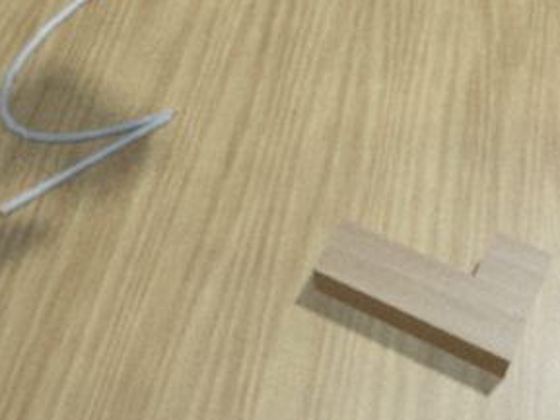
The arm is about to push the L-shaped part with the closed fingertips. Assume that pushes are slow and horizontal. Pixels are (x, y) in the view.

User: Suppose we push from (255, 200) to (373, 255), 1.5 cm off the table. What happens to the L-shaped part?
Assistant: It slides along with almost no turn.
